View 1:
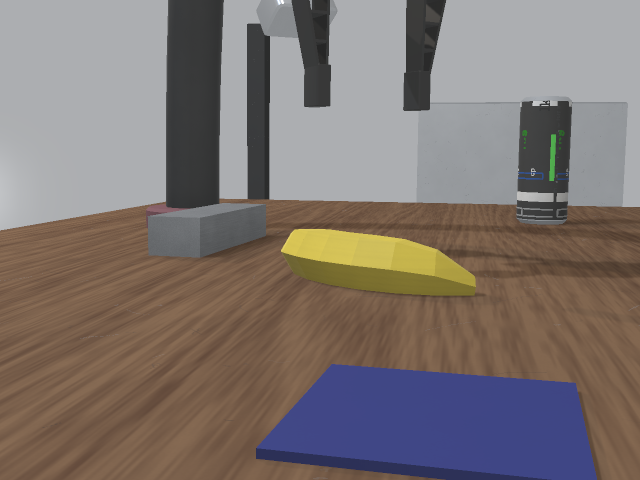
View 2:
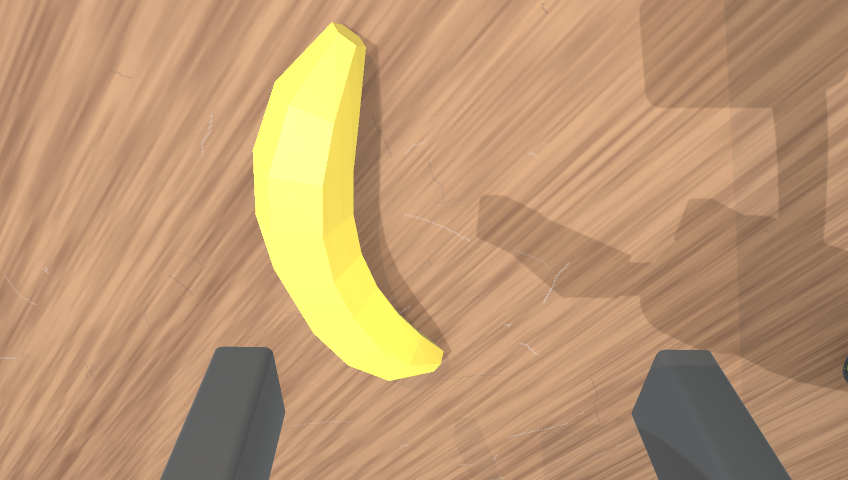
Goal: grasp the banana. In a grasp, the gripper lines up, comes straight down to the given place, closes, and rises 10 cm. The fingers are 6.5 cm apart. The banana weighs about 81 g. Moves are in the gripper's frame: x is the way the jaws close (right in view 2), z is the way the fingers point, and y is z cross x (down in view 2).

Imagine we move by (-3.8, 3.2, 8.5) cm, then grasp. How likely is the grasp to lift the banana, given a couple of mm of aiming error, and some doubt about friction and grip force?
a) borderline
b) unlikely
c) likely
a
